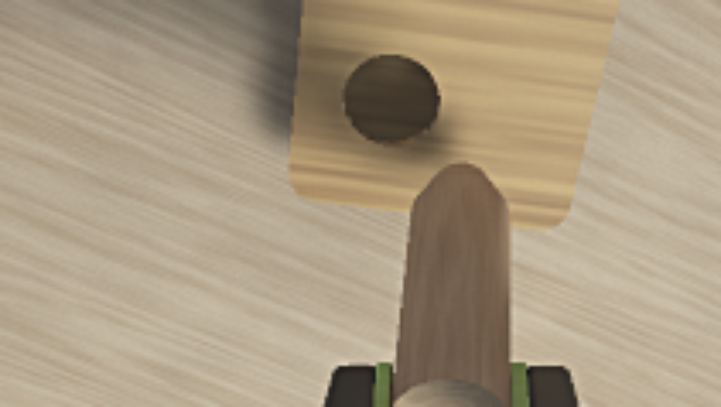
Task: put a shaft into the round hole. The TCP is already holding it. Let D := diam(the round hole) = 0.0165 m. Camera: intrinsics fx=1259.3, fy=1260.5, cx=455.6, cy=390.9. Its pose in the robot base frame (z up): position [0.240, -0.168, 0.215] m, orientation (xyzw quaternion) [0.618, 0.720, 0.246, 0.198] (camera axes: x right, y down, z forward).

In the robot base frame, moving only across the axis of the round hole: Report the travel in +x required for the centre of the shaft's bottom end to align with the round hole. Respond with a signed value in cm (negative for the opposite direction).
-0.90

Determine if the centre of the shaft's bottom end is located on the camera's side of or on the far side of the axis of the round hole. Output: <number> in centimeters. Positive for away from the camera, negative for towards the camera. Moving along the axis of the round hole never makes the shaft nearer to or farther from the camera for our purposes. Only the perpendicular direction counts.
1.08

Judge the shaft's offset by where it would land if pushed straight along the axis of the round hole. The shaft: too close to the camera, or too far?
Too far

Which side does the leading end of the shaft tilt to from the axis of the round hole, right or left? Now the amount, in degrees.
3° right

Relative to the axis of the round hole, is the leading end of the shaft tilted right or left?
Right

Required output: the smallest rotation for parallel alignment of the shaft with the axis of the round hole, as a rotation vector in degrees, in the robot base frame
[-2, -4, 0]

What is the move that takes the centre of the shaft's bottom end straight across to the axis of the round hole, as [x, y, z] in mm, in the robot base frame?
[-9.0, -13.3, 0.0]

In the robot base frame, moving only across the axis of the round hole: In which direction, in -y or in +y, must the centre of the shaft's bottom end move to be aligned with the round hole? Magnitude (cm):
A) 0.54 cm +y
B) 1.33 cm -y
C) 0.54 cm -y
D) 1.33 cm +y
B

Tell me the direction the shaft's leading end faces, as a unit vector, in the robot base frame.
[-0.08, 0.04, -1.00]

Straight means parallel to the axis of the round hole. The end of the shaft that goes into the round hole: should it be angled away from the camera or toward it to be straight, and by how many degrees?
Away from the camera, 4°

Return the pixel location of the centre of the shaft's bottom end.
[461, 187]

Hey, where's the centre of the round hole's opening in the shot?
[391, 100]

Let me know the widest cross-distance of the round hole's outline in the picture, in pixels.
97

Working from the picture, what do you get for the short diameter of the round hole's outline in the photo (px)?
90

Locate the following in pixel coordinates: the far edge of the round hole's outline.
[392, 145]

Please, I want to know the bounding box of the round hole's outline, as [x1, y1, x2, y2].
[343, 54, 440, 145]

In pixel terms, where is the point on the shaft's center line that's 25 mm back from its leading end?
[457, 273]

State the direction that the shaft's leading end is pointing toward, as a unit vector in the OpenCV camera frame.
[0.03, -0.65, 0.76]

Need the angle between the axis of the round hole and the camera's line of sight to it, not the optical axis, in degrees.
24

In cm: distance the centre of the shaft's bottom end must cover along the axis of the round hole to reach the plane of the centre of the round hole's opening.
1.03 cm

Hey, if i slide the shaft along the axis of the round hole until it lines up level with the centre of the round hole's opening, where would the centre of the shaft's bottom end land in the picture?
[460, 159]

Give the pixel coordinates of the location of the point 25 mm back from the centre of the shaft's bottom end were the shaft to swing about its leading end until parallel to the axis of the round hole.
[465, 264]
